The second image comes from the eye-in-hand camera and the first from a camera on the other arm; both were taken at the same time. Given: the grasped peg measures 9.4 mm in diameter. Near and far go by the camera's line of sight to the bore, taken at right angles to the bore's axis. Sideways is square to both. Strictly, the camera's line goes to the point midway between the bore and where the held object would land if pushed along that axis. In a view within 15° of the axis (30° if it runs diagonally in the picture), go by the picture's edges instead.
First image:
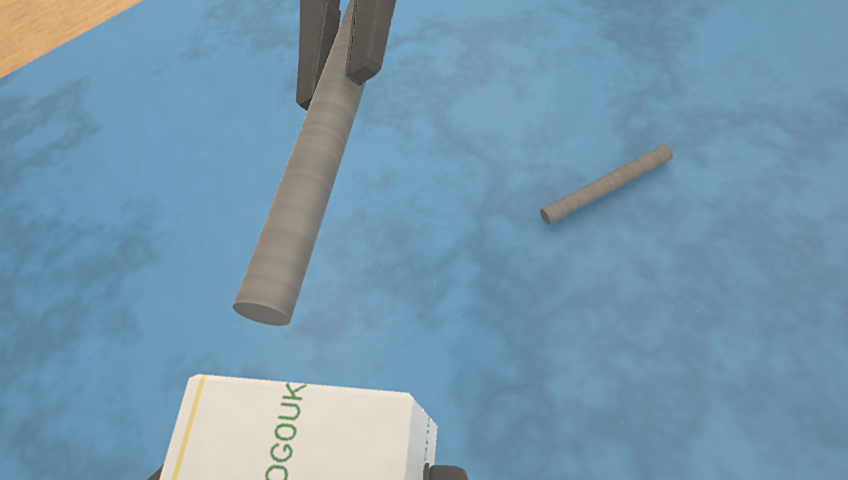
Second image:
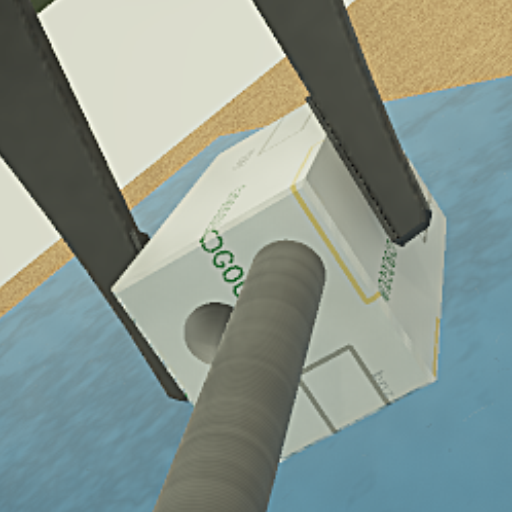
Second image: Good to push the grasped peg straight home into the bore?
No. Tilt the grasped peg's tail end 2.6 deg left and 5.6 deg toward the camera, pivoting on its tip. Shift the grasped peg 5 mm left and 18 mm away from the camera. Then slide it straight in.
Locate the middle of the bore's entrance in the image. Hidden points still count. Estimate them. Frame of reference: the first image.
(364, 400)
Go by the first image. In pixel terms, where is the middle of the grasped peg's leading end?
(261, 314)
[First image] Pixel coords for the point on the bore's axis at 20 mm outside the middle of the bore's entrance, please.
(381, 280)
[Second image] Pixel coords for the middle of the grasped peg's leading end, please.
(288, 273)
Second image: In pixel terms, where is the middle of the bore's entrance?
(217, 334)
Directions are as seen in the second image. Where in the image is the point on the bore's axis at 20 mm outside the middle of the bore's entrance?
(179, 410)
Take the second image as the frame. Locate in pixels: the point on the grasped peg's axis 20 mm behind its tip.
(257, 367)
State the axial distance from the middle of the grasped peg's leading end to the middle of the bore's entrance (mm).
11 mm
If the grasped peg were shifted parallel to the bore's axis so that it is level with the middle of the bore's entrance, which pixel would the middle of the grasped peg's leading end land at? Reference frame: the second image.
(302, 241)
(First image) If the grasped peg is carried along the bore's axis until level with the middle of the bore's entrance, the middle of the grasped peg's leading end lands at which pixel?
(244, 384)
